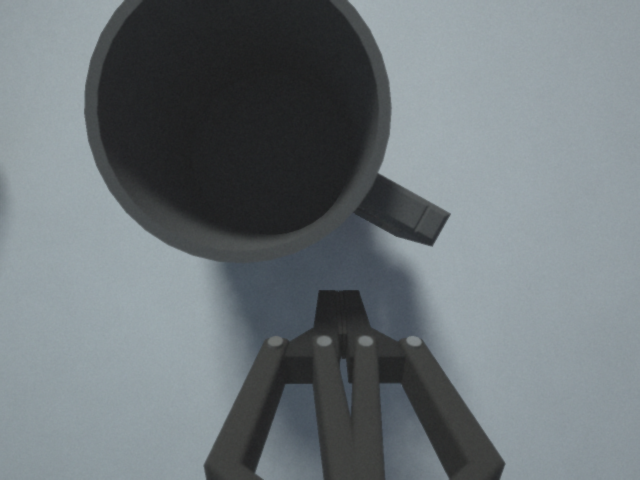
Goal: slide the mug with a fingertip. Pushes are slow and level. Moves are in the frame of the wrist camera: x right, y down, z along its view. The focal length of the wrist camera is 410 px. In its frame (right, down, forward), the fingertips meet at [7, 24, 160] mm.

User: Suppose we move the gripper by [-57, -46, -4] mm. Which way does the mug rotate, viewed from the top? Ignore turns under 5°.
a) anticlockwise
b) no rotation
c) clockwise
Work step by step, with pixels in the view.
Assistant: The push goes from [338, 302] to [189, 182].
In the view, it goes mostly left.
The center of mass is at [275, 150]. Projected to the push's height, it's at [272, 146].
The push's line passes below the center of mass.
Pushing left, below the center of mass, turns it clockwise.
Answer: c

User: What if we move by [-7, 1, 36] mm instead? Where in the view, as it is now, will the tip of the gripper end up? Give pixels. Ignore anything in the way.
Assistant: [321, 293]

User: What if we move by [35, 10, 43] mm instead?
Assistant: [405, 310]
